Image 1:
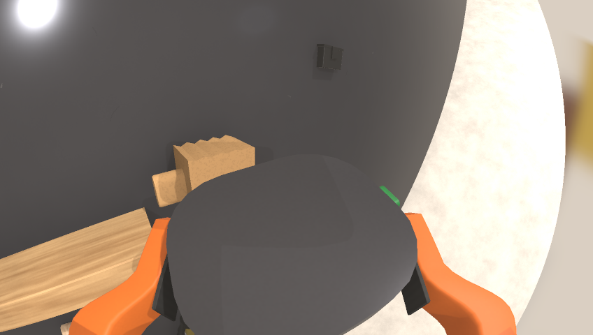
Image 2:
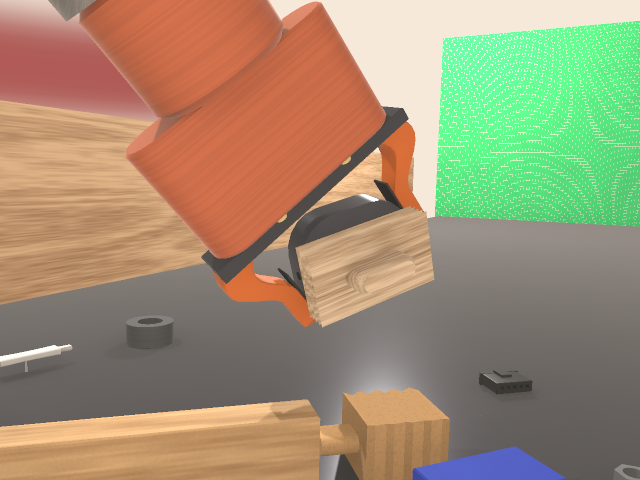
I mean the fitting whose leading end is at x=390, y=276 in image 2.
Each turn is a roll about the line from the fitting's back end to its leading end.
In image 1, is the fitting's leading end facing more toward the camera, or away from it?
Away

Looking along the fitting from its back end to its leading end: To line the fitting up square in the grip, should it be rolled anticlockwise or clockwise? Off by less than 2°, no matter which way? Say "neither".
Clockwise

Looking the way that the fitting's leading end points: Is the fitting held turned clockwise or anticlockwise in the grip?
Anticlockwise

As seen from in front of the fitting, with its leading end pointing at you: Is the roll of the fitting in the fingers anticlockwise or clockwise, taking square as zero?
Clockwise

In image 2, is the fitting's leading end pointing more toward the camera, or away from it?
Toward

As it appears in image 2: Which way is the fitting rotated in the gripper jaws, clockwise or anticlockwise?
Clockwise
